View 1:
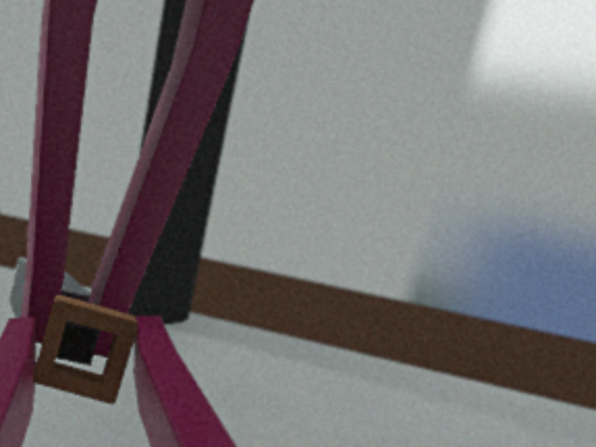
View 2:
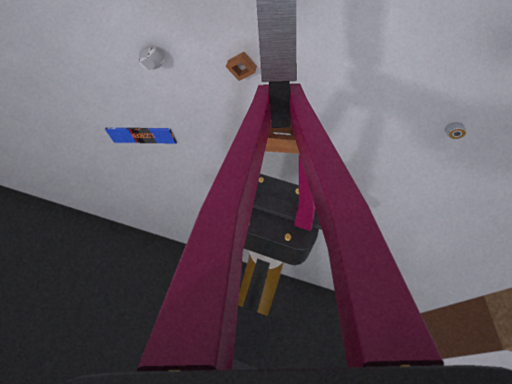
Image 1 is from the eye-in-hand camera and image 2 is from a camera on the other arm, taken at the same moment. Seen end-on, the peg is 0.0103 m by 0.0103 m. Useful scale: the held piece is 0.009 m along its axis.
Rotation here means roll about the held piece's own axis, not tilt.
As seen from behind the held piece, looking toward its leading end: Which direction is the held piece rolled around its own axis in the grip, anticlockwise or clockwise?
Clockwise
